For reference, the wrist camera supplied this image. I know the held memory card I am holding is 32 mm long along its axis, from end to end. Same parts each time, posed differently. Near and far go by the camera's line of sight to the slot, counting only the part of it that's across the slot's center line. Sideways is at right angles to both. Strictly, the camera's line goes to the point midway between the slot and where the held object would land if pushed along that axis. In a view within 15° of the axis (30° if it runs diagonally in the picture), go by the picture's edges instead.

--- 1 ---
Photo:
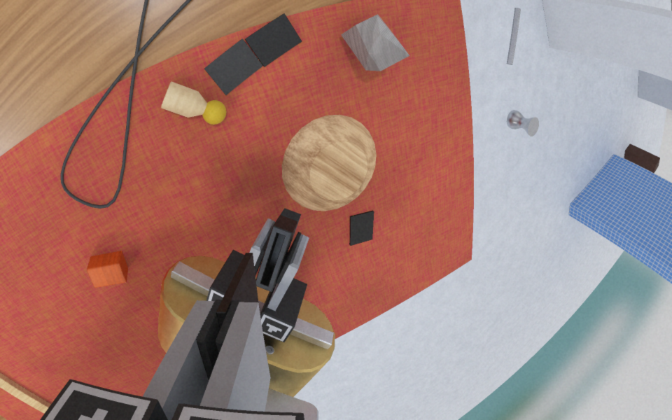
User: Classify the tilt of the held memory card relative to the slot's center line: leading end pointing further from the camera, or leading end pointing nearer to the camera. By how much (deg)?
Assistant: Further, 5 degrees
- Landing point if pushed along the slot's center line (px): [279, 240]

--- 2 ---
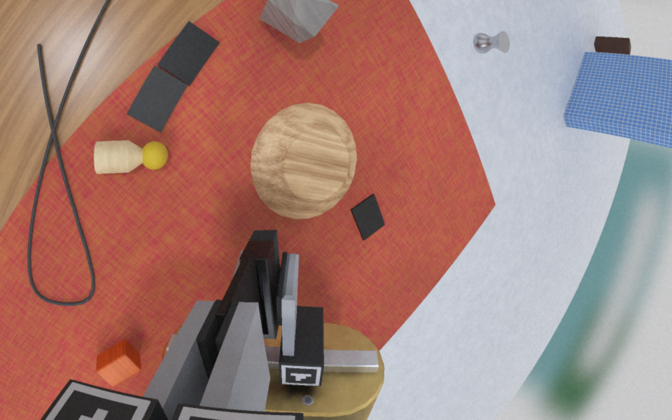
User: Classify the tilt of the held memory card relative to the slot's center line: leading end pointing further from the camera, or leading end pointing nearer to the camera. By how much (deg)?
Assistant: 0 degrees
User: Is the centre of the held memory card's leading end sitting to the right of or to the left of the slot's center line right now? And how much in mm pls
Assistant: Left, 3 mm
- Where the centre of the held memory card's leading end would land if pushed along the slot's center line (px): [255, 284]

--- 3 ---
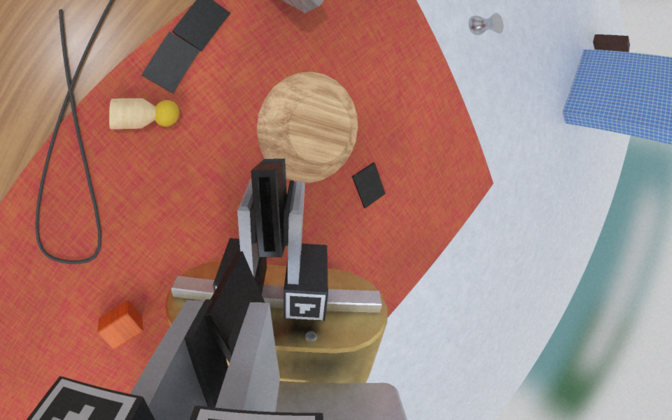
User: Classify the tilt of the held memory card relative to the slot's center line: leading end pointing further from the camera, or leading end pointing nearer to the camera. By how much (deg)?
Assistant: 0 degrees
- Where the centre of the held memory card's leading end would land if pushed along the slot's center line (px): [263, 262]

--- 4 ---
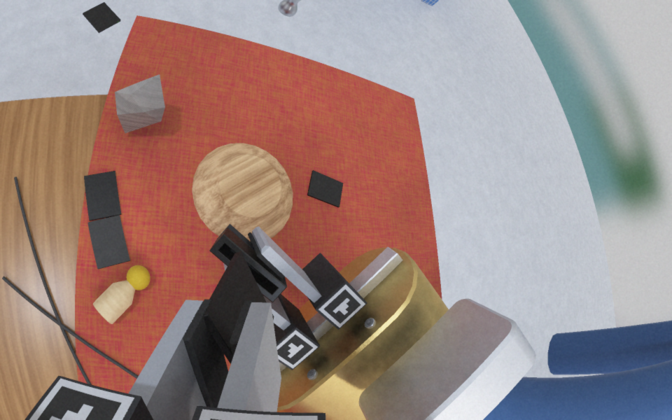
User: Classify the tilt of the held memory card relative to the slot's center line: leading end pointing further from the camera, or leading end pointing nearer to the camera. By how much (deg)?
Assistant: Nearer, 12 degrees
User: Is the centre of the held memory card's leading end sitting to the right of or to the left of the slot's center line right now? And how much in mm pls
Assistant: Right, 3 mm
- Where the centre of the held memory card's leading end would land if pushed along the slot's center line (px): [255, 267]

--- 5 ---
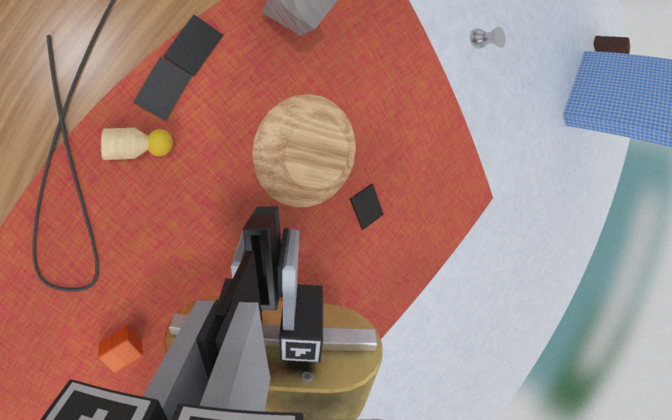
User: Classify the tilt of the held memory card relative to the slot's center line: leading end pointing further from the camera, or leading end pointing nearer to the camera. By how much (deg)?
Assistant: 0 degrees
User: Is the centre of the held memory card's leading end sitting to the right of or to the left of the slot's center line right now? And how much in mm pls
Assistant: 0 mm
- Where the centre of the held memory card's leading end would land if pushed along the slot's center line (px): [260, 272]

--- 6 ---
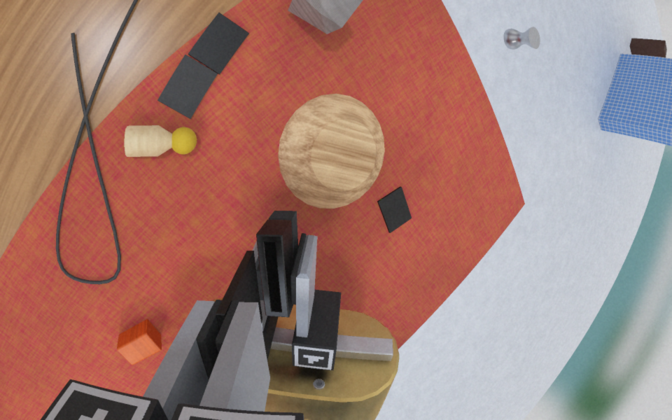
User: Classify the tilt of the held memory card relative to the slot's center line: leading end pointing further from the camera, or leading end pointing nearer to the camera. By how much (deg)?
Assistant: Further, 3 degrees
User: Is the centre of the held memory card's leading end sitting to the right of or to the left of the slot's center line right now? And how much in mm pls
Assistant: Left, 4 mm
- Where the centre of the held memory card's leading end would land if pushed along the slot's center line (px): [261, 275]

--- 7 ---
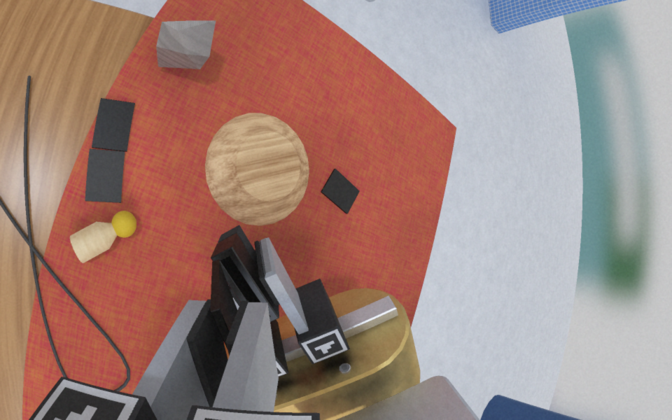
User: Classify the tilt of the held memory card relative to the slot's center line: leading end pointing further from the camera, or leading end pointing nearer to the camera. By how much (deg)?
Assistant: Further, 6 degrees
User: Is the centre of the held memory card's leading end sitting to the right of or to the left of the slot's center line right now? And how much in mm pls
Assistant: Left, 5 mm
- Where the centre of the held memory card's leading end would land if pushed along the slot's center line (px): [231, 283]

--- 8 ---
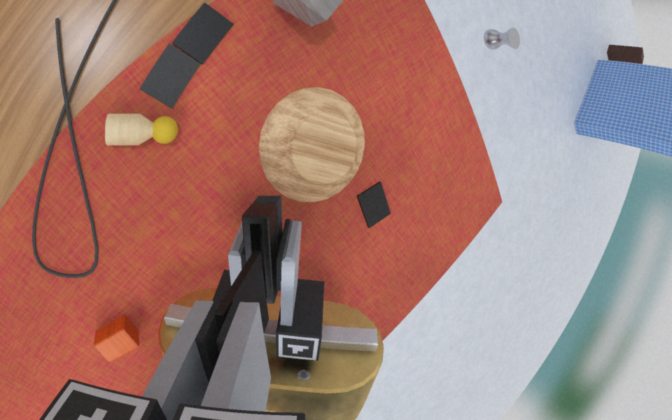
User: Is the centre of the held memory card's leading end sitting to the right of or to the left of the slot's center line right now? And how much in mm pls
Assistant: Right, 4 mm
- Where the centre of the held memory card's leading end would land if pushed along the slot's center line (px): [265, 277]
